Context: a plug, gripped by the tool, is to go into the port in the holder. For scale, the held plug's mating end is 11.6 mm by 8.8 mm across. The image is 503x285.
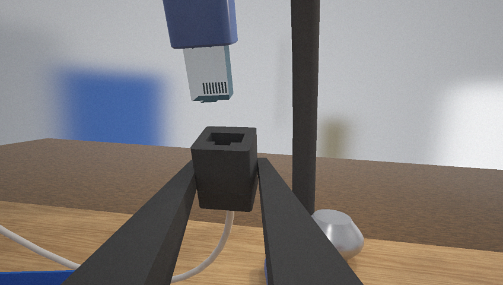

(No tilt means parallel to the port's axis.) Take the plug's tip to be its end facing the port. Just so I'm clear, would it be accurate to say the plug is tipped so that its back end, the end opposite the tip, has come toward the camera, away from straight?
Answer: No

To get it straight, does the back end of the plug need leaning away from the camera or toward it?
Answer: Toward the camera

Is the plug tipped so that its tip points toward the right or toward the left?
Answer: Its tip points toward the right.
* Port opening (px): (225, 137)
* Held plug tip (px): (213, 97)
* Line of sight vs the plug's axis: 76.6°
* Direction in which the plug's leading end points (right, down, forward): [0.07, 0.91, 0.41]
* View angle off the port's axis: 65.2°
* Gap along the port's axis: 14.5 mm
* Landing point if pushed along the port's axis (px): (217, 140)
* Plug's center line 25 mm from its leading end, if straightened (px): (203, 5)
